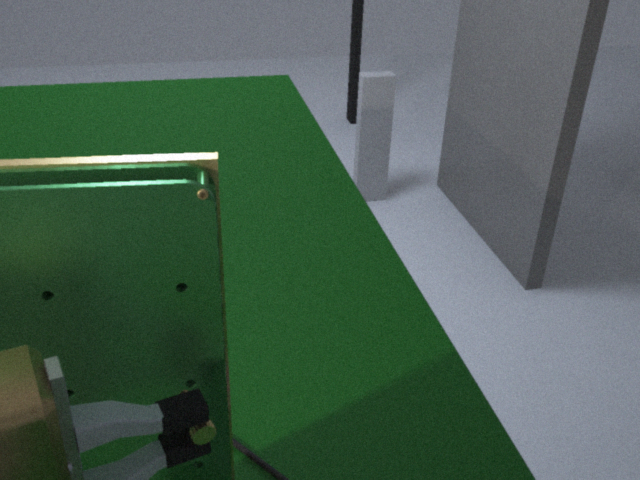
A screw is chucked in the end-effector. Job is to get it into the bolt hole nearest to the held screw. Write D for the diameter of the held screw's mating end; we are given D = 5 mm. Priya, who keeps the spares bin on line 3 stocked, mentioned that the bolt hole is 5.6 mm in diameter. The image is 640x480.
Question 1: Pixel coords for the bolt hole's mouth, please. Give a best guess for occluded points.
(190, 384)
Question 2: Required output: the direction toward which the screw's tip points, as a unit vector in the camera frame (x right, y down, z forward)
[-0.47, -0.50, 0.73]
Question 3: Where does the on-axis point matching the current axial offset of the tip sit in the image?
(190, 392)
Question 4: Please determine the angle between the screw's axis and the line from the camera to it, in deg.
47°
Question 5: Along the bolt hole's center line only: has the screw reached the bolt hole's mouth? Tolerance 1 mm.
no
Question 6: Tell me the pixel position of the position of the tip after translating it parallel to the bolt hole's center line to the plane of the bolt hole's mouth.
(184, 384)
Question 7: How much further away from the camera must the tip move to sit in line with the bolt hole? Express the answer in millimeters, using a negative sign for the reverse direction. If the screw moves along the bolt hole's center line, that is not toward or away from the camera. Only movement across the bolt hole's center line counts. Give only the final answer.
-0.4
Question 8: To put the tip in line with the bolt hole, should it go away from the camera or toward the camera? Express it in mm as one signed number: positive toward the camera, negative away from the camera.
0.4
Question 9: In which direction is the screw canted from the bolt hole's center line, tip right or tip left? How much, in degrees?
left, 20°
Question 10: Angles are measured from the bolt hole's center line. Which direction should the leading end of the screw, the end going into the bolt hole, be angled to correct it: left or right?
right
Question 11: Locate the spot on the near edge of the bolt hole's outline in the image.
(191, 380)
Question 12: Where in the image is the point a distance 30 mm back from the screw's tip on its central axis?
(204, 434)
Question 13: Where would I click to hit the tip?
(184, 393)
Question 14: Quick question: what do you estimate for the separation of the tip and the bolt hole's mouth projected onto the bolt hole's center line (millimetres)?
6.3 mm
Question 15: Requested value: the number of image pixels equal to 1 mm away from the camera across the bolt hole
1.4
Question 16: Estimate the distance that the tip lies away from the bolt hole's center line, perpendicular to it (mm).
3.4 mm
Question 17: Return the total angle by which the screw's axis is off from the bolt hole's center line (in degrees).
20°
